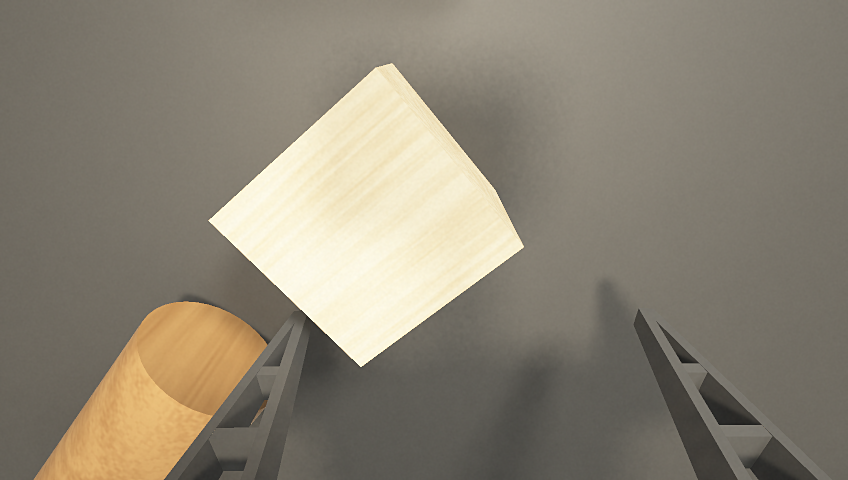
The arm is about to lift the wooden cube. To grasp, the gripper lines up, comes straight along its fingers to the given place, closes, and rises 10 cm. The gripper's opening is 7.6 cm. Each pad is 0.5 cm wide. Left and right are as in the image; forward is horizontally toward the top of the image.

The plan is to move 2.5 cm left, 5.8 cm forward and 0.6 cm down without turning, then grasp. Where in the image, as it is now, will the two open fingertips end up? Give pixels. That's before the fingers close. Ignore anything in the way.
[167, 51] and [541, 47]

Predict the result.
It slips out as the fingers close.
